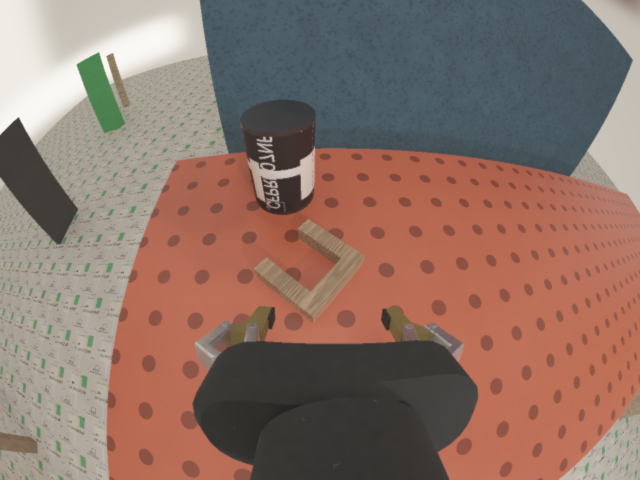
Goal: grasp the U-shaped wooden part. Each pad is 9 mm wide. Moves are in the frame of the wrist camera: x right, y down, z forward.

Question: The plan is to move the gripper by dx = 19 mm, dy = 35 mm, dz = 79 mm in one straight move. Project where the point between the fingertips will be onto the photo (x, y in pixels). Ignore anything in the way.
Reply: (345, 324)

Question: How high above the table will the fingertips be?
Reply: -20 mm

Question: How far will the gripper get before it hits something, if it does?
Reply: About 64 mm

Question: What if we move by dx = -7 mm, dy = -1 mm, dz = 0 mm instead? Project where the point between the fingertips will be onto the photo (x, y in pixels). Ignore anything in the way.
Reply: (318, 313)

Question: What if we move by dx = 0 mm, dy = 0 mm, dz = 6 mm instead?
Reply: (328, 312)
